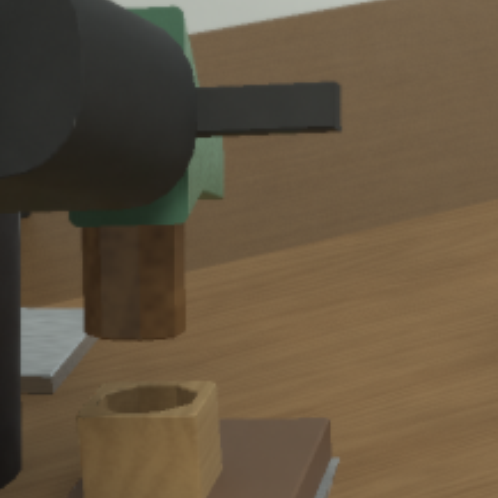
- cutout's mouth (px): (147,398)
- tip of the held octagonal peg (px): (135,333)
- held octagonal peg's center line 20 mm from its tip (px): (133,244)
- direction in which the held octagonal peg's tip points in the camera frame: [-0.01, 0.96, 0.29]
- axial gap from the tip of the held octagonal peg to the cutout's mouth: 17 mm
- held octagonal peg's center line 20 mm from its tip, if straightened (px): (127,246)
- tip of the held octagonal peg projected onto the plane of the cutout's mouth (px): (141,403)
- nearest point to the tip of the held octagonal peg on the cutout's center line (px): (141,328)
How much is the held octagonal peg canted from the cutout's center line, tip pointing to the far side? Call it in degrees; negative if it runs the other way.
-5
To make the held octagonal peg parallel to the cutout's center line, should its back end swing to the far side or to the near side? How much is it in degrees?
near side, 5°
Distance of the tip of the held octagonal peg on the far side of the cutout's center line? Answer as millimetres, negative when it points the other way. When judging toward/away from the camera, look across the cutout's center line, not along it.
-4
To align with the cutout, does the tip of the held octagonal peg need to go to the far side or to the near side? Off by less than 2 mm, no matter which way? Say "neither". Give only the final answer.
far side
